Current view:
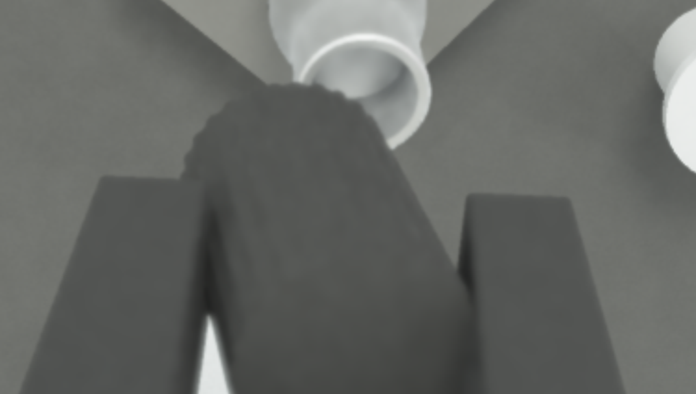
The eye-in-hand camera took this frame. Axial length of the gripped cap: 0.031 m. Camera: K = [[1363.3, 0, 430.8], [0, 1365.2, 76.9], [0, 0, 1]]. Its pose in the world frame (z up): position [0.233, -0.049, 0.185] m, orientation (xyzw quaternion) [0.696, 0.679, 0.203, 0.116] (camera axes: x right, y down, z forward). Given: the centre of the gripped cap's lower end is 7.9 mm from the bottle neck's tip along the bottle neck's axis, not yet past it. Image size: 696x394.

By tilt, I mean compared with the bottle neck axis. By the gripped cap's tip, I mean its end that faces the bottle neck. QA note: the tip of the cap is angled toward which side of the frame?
Left
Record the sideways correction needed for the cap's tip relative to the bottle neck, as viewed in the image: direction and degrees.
Right, 9°
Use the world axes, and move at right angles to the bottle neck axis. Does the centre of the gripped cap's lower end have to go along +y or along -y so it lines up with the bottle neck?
+y
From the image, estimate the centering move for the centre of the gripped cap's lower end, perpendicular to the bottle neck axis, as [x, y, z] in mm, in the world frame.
[-4.3, 8.5, 0.0]
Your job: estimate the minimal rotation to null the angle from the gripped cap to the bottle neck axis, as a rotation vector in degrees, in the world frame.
[9, 0, 0]
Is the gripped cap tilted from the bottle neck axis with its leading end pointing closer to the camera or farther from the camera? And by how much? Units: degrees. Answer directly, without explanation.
Closer, 1°
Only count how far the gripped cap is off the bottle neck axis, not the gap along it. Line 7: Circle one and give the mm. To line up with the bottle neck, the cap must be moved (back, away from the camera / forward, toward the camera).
Forward, toward the camera, 4 mm
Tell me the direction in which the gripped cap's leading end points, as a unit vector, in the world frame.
[0.00, -0.16, -0.99]
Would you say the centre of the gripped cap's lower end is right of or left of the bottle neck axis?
Left
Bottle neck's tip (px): (363, 97)
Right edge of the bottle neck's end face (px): (430, 89)
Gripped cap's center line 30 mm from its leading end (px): (356, 358)
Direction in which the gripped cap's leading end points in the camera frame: [-0.28, -0.43, 0.86]
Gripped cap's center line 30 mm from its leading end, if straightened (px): (297, 365)
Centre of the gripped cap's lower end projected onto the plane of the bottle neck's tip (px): (283, 138)
